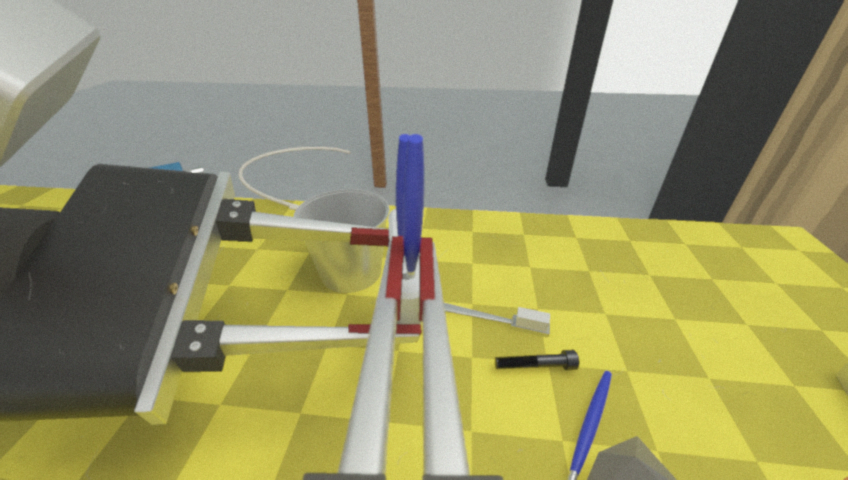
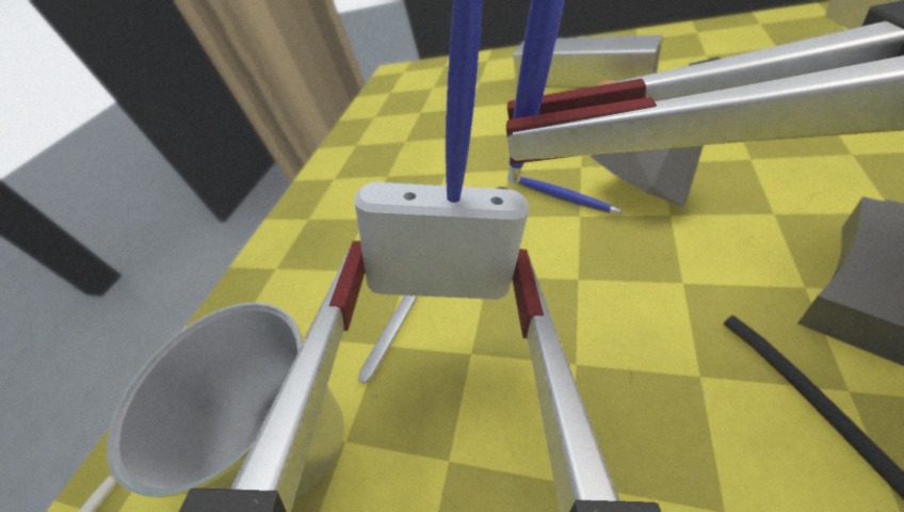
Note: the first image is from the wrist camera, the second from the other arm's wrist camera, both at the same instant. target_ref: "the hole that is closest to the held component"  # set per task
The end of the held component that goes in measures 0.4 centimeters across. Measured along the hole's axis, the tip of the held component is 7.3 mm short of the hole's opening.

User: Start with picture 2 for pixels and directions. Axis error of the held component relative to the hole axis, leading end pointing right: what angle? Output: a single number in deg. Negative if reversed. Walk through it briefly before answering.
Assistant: Leading end at (513, 179)
30 mm back along its center line: (531, 85)
If it were straight, that would be at (531, 85)
The difference has a component of 0.6 px left
At about 3.82 px/mm, that's 0.6 / 3.82 = 0.2 mm
Its tail end leans asin(0.2 / 30) = 0° that way
=> 0
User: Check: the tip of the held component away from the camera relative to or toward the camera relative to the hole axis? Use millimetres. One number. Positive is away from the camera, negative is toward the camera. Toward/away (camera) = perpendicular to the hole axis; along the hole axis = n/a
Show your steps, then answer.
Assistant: Picture 2: leading end at (513, 179), hole at (496, 200)
Picture 1: leading end at (411, 275), hole at (406, 276)
Let g be the gap along the axis, d the offset away from picture 2's camera, and s the offset to the right in picture 2
s ≈ 3.9 mm
In picture 2 it looks 7.3 mm out along the axis: 0.8 g + 0.61 d - 0.01 s = 7.3
In picture 1 it looks 2.1 mm across the axis (right is positive): 0.99 d - 0.1 s = 2.1
Solving: g = 7.3 mm, d = 2.5 mm
=> 2.5
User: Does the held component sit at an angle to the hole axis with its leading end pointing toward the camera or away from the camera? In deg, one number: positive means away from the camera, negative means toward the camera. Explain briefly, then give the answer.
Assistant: If it were straight, the held component would be seen about 56° from end-on
It's seen about 56° from end-on
Its tail end leans 56 - 56 = 0°
=> 0
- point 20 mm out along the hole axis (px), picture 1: (406, 251)
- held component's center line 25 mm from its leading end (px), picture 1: (412, 240)
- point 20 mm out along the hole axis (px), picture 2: (506, 146)
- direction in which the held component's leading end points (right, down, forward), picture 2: [-0.05, 0.70, 0.72]
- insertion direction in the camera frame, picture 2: [-0.06, 0.69, 0.72]
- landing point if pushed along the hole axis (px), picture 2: (509, 198)
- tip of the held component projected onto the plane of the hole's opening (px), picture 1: (410, 284)
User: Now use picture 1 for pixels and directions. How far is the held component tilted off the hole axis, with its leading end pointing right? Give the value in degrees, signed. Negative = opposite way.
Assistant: 0
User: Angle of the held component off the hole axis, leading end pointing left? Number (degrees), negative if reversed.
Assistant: 0
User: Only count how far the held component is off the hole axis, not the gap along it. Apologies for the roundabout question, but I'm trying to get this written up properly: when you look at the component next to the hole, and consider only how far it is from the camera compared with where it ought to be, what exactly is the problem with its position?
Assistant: It's too close to the camera
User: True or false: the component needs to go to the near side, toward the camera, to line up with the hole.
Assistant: False
